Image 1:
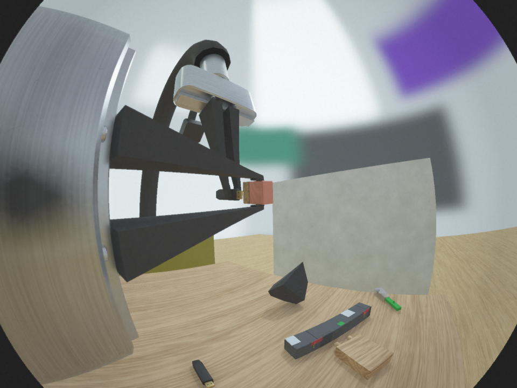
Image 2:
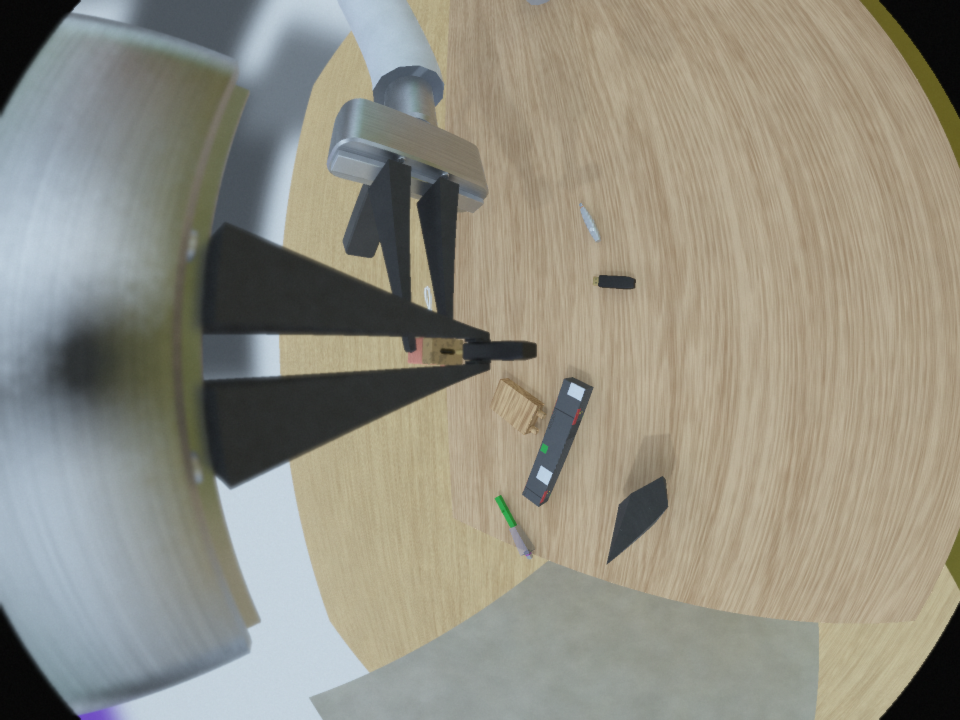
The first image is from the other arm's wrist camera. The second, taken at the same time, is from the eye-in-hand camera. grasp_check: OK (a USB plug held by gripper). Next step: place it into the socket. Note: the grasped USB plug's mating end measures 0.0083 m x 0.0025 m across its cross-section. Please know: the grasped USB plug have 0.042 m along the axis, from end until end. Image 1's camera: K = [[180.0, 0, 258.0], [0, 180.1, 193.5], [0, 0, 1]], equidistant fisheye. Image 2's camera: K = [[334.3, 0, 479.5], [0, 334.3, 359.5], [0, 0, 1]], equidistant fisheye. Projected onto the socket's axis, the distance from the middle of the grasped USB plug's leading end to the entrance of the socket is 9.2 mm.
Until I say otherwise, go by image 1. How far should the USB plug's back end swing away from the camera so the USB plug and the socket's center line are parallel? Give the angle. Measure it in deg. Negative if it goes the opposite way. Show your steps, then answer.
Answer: Leading end at [241, 194]
30 mm back along its center line: [223, 194]
If it were straight, that would be at [223, 194]
The difference has a component of 0.0 px further from the camera
At about 0.77 px/mm, that's 0.0 / 0.77 = 0.0 mm
Its back end leans asin(0.0 / 30) = 0° that way
Answer: 0
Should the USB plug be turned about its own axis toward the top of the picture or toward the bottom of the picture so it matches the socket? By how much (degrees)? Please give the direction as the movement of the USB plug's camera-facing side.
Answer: Down, 4°
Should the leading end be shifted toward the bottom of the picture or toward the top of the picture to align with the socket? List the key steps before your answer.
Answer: Leading end at [241, 194], socket at [248, 192]
Gap along the axis ≈ 9.2 mm
Pushed straight in, it lands at [248, 194]
Its miss has a component of 2.4 px toward the bottom of the picture
Scale that way ≈ 1.11 px/mm
Offset = 2.4 / 1.11 = 2.2 mm
Answer: Up
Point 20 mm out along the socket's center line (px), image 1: [234, 192]
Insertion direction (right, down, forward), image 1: [0.71, 0.00, -0.71]
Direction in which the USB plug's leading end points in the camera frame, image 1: [0.71, 0.00, -0.71]
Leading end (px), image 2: [462, 351]
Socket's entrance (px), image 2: [447, 351]
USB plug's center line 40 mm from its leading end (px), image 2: [526, 350]
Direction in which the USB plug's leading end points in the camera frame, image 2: [-0.64, -0.01, 0.77]
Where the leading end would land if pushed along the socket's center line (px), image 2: [451, 352]
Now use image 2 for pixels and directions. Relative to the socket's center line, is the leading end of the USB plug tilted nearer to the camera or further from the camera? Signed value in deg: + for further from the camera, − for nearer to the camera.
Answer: 0
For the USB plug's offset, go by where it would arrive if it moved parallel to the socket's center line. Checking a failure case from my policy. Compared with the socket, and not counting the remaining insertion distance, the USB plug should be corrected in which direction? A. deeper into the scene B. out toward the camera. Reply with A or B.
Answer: B
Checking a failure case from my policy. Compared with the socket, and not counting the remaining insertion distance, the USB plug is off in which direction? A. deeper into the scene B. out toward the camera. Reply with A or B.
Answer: A
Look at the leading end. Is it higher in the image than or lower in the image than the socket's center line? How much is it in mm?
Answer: Lower, 0.3 mm
